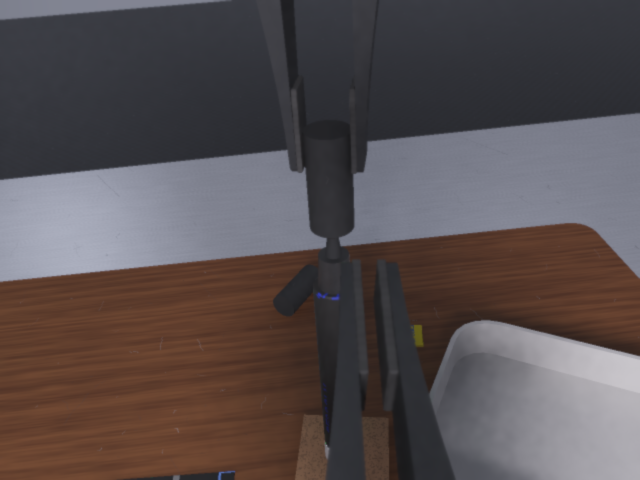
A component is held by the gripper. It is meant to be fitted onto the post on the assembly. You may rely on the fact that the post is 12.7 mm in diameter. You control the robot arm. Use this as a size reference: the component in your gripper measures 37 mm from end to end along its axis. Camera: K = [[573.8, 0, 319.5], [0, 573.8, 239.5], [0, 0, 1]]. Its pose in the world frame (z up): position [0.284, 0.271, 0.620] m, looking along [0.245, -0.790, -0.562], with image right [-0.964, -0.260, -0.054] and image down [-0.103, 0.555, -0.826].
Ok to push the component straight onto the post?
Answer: Yes. It's lined up and straight, so guide it straight on.
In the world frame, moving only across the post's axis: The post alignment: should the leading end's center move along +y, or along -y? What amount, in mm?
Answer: 0.0 mm
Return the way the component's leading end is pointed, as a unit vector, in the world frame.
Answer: [0.00, 0.00, -1.00]
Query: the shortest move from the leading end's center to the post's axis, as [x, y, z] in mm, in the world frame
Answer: [0.0, 0.0, 0.0]
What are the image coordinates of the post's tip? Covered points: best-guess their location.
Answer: (332, 233)
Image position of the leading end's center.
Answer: (332, 226)
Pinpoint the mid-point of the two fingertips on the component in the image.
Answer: (329, 164)
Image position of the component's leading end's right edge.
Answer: (354, 225)
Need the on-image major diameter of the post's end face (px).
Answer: 11 px
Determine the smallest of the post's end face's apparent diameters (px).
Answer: 6 px
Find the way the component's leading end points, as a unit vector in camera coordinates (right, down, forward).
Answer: [0.05, 0.83, 0.56]
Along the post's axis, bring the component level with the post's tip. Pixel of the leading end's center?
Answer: (332, 233)
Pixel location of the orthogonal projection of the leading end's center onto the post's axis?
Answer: (332, 226)
